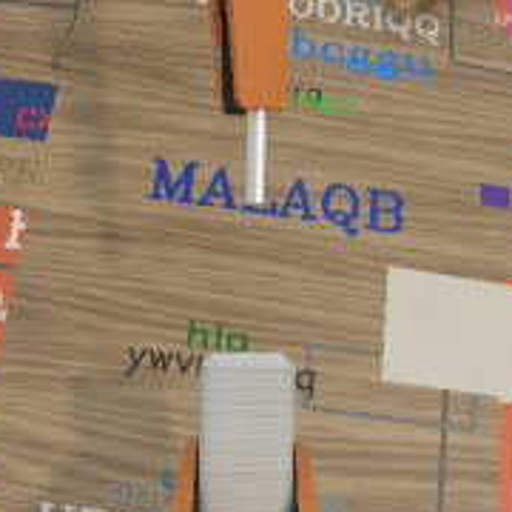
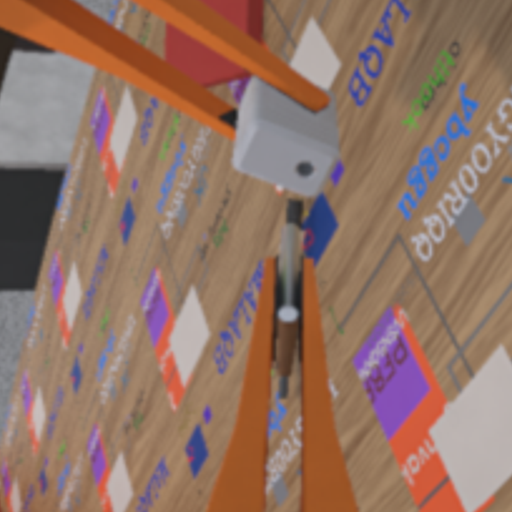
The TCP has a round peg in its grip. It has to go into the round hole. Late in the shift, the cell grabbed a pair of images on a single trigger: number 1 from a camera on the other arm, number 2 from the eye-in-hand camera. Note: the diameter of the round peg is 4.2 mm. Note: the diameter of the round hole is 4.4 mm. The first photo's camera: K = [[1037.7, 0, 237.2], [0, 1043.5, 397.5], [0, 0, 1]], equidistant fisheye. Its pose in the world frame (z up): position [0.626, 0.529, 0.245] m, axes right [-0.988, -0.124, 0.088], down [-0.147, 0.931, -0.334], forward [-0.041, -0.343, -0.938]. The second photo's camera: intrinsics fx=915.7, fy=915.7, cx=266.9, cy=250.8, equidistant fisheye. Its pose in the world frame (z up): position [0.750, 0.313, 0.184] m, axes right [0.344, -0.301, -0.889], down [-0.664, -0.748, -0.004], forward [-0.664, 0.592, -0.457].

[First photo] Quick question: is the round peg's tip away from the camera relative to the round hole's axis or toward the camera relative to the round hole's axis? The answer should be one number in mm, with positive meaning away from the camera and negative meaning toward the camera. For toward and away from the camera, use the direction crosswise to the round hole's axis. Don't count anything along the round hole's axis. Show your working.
The first photo: tip at (257, 205), round hole at (247, 352)
The second photo: tip at (290, 230), round hole at (305, 170)
Let g be the gap along the axis, d the offset away from the first photo's camera, and s the offset to the right in the first photo
s ≈ 1.3 mm
In the first photo it looks 26.0 mm out along the axis: 1.0 g + 0.02 d = 26.0
In the second photo it looks -3.3 mm across the axis (right is positive): 0.91 d - 0.42 s = -3.3
Solving: g = 26.1 mm, d = -3.0 mm
So: -3.0

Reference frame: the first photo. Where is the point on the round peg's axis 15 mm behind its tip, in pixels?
(258, 121)

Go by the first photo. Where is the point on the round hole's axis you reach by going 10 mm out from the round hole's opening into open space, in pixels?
(248, 296)

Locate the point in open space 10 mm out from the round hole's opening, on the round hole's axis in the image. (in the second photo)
(305, 192)

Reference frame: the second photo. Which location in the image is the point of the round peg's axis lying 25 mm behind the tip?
(288, 301)

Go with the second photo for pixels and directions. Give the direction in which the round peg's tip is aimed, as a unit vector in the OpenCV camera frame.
[0.04, -0.59, 0.81]

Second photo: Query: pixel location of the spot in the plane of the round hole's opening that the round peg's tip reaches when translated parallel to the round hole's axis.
(291, 169)

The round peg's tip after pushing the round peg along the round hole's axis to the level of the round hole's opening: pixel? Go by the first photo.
(254, 353)
